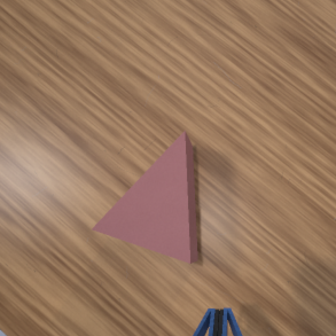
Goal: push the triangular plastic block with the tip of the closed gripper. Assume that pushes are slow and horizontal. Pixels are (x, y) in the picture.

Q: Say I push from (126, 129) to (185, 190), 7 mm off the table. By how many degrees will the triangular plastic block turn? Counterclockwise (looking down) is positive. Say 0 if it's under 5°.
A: -49
